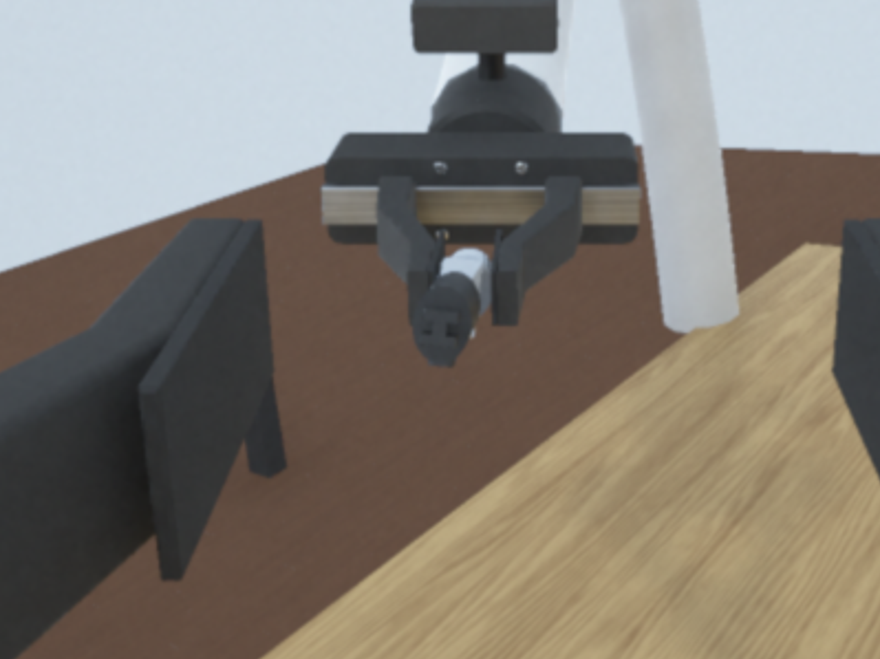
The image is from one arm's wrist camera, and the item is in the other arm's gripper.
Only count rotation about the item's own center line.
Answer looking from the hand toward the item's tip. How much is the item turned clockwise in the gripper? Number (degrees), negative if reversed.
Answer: -6

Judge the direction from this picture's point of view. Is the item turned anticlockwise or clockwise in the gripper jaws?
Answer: Clockwise
